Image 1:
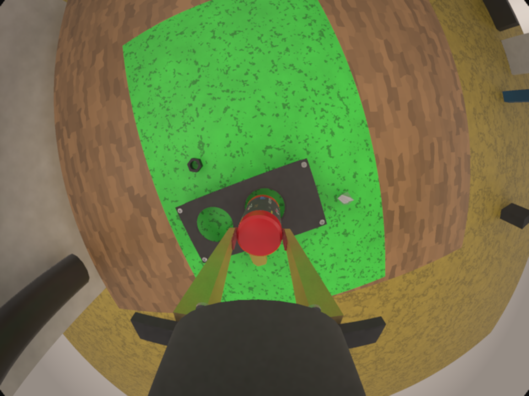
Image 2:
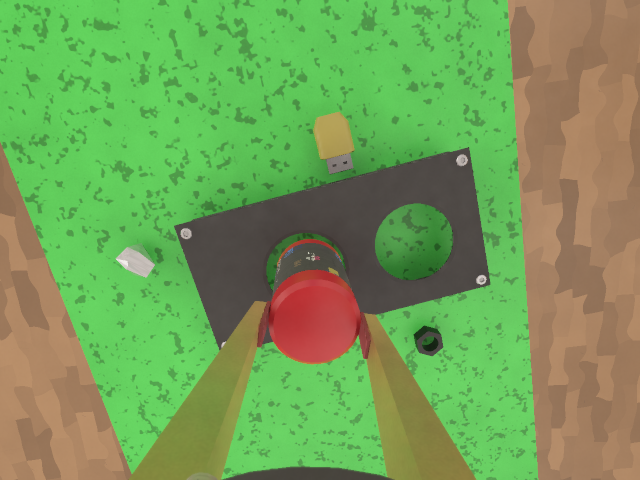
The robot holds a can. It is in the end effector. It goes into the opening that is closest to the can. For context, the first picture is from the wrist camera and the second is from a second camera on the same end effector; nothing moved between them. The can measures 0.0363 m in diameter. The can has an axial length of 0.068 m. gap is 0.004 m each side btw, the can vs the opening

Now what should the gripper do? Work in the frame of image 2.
It's lined up and straight, so push it straight in.
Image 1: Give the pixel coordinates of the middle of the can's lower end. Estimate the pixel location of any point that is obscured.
(263, 210)
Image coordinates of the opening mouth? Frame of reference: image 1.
(264, 208)
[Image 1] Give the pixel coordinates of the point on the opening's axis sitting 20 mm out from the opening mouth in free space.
(264, 214)
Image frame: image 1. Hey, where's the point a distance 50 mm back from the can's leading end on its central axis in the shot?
(260, 228)
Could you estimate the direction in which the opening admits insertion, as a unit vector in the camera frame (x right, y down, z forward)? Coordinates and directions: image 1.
[0.03, -0.25, 0.97]
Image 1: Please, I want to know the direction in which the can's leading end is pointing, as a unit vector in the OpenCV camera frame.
[0.04, -0.25, 0.97]
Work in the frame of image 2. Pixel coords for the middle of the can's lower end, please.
(309, 270)
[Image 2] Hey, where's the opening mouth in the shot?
(306, 272)
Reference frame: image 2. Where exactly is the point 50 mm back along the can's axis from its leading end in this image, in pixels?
(313, 306)
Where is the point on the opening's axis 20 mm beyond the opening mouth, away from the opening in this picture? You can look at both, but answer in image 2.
(306, 284)
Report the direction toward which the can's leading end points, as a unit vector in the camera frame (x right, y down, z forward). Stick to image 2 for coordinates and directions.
[-0.07, -0.26, 0.96]
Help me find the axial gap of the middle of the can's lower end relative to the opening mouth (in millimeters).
2.3 mm
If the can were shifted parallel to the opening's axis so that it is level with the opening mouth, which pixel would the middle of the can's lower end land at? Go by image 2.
(309, 268)
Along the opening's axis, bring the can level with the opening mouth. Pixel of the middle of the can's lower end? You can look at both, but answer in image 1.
(263, 209)
